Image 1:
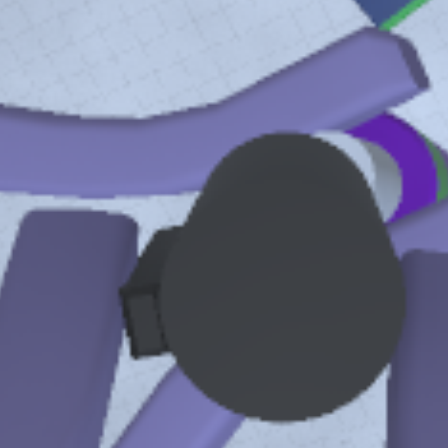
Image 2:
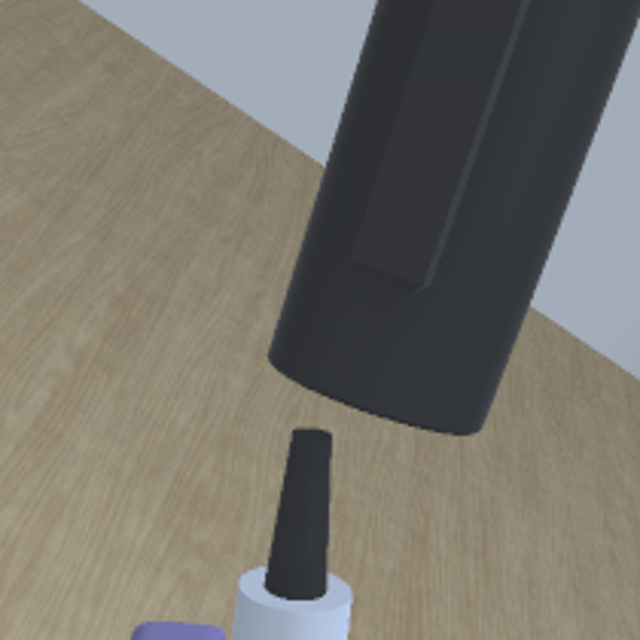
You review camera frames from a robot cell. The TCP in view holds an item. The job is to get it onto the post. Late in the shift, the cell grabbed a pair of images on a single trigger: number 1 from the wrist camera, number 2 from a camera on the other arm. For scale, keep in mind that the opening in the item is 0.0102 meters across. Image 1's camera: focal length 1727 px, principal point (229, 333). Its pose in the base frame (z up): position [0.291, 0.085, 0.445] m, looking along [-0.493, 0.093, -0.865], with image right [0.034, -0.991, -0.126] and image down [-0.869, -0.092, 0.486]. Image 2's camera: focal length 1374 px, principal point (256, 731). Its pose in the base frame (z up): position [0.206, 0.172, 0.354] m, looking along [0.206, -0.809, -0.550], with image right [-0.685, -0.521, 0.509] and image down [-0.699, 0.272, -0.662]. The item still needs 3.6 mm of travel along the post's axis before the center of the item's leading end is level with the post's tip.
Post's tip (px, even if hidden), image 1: (306, 169)
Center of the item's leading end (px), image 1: (286, 222)
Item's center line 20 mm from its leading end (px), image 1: (284, 260)
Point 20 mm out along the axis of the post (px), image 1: (256, 152)
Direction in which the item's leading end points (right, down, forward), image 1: [0.04, -0.19, 0.98]
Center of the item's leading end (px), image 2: (373, 395)
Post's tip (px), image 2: (312, 433)
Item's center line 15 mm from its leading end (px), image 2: (460, 143)
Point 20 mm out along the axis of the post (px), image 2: (348, 96)
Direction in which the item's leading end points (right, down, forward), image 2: [-0.30, 0.87, 0.40]
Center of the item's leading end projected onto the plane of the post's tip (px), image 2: (366, 452)
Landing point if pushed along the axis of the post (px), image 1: (295, 223)
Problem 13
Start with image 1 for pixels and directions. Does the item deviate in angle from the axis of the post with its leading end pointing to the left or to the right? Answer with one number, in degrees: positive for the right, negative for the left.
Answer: -10
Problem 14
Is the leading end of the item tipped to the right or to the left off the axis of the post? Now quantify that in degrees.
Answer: 10 deg left
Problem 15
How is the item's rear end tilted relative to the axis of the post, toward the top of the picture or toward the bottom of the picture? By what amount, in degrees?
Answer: 9 deg down
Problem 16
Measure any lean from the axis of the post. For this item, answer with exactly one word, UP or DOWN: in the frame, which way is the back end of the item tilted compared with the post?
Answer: DOWN
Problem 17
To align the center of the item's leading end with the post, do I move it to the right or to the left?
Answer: Right
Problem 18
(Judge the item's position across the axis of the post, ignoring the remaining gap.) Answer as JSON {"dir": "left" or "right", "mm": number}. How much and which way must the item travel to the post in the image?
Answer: {"dir": "right", "mm": 1}
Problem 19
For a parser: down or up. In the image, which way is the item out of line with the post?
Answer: down
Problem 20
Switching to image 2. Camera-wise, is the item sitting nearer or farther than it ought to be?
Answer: nearer
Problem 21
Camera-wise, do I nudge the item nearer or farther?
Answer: farther
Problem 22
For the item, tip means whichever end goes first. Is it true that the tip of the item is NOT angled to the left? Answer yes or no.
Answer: no
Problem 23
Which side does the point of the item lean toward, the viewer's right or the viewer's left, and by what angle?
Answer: The viewer's left, 12°
